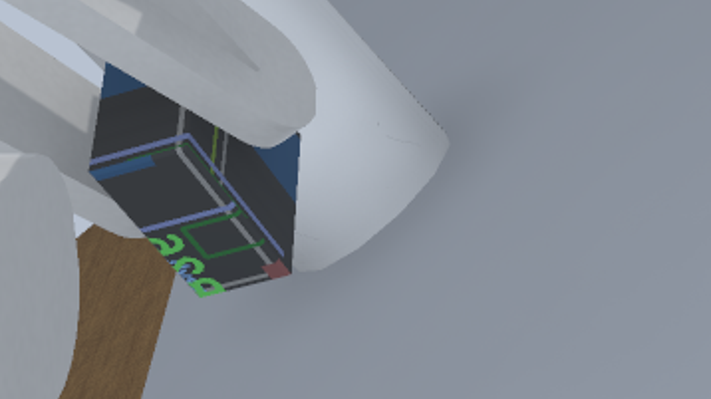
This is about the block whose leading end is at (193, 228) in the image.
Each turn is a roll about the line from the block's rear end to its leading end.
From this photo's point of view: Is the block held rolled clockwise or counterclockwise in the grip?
clockwise
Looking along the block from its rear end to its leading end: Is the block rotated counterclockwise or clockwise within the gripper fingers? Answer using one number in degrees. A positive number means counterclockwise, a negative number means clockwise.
21
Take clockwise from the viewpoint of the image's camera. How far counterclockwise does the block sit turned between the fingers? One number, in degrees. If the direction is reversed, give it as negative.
-21
